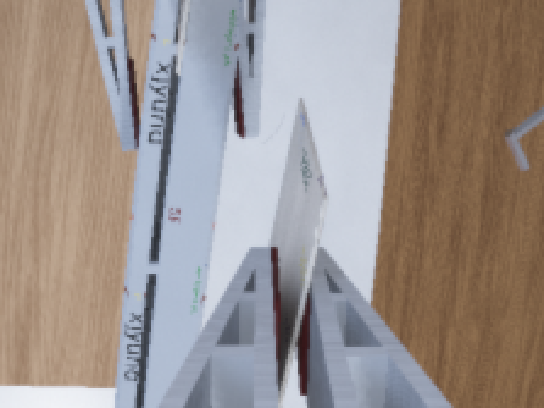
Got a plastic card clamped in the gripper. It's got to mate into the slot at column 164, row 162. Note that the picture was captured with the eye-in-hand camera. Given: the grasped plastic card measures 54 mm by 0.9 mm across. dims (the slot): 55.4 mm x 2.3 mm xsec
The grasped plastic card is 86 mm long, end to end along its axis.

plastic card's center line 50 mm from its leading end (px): x=285, y=274
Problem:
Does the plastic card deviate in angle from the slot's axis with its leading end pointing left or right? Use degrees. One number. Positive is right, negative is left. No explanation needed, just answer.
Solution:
5
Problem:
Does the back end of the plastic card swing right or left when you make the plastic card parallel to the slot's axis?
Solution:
right
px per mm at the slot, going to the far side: 3.8
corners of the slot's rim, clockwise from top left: x=172, y=55, x=182, y=56, x=157, y=263, x=149, y=262
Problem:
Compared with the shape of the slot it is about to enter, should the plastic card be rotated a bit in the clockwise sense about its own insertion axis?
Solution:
No
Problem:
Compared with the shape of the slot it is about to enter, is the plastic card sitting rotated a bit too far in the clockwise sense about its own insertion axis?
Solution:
Yes
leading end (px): x=279, y=201
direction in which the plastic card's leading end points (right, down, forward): [-0.01, -0.30, 0.95]
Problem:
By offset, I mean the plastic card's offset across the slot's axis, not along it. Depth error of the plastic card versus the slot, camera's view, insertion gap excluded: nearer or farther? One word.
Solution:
farther
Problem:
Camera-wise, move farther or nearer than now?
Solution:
Nearer
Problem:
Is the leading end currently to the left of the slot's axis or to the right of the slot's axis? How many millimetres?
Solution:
right, 27 mm
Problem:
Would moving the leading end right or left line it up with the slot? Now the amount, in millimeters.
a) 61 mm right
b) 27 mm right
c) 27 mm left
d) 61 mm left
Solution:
c
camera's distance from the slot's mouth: 22.9 cm
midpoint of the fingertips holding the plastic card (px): x=286, y=290
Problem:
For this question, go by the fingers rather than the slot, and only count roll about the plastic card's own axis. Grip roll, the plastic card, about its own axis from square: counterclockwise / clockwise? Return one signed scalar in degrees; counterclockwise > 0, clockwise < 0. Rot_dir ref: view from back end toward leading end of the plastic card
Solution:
-10
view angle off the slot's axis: 15 degrees
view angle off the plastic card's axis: 17 degrees
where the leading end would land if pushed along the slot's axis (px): x=276, y=192
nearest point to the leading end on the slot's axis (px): x=164, y=170
